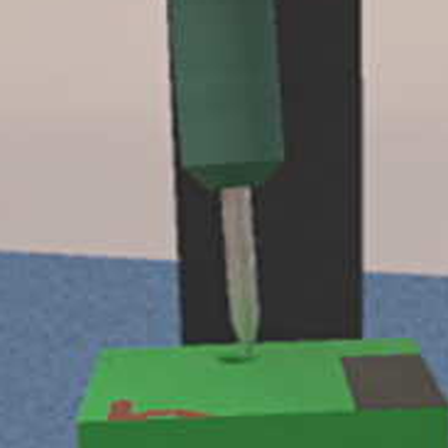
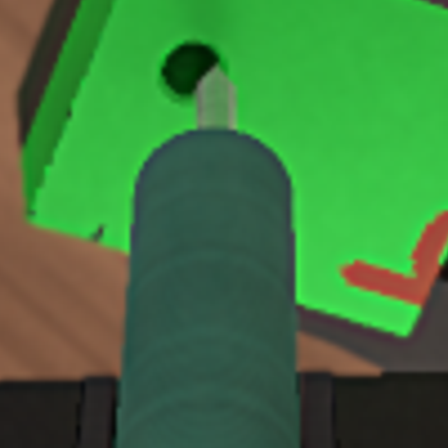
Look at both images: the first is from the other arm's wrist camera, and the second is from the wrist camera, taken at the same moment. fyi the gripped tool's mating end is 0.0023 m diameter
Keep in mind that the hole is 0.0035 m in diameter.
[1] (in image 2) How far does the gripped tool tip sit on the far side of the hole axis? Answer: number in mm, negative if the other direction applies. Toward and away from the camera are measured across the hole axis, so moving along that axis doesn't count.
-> 0
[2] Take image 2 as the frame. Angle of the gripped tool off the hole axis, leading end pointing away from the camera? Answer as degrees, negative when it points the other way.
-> 1
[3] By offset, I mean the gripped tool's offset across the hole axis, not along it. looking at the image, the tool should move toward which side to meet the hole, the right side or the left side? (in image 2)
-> the left side
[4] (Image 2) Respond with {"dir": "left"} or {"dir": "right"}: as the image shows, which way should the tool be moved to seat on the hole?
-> {"dir": "left"}
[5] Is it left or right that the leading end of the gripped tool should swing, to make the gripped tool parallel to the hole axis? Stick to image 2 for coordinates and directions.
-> Left
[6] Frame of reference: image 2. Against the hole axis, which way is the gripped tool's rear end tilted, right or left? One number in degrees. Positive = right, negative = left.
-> -6
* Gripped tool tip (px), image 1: [248, 358]
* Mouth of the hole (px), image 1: [238, 358]
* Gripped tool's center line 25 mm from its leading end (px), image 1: [224, 54]
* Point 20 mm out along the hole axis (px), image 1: [228, 119]
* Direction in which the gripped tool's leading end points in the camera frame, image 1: [0.07, 0.97, 0.24]
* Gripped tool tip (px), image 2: [216, 67]
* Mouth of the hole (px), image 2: [192, 72]
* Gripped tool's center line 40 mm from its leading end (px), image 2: [208, 438]
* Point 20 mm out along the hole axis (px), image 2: [226, 238]
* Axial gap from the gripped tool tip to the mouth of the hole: 0 mm
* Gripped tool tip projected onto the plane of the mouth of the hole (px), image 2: [216, 66]
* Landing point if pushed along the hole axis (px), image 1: [248, 360]
